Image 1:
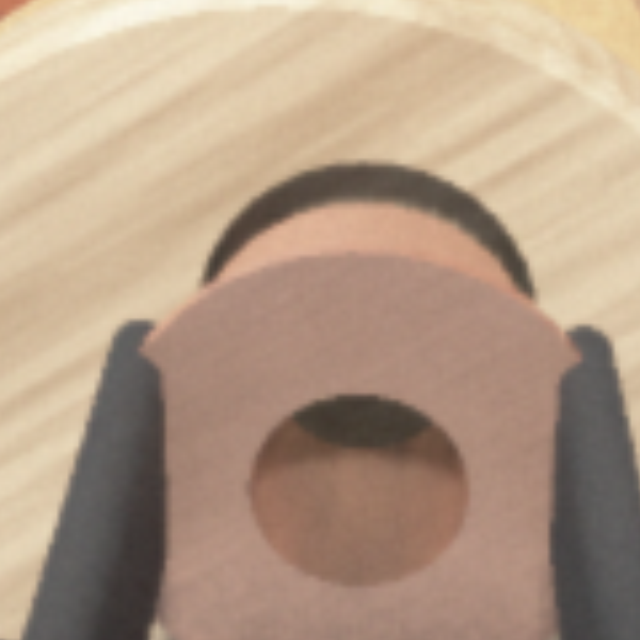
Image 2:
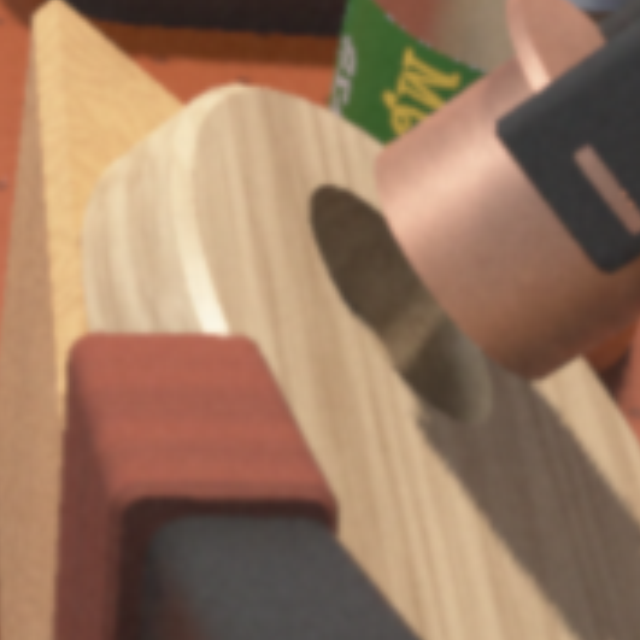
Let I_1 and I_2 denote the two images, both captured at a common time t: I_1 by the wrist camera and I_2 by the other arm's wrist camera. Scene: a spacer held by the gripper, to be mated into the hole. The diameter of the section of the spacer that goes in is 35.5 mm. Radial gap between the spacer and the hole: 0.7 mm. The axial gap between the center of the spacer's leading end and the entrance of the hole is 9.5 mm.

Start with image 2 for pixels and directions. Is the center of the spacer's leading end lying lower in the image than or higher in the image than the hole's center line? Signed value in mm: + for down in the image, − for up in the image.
0.3
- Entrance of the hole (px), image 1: [366, 321]
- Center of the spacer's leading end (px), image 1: [364, 363]
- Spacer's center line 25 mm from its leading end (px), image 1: [359, 482]
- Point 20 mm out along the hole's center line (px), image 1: [361, 407]
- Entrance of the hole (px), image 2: [401, 302]
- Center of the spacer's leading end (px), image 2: [463, 263]
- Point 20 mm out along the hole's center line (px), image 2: [530, 215]
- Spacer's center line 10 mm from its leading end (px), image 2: [528, 219]
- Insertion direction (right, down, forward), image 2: [-0.68, 0.53, 0.50]
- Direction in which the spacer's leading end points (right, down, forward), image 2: [-0.69, 0.53, 0.50]
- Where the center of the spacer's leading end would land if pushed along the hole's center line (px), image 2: [403, 304]
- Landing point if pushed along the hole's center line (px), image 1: [366, 324]
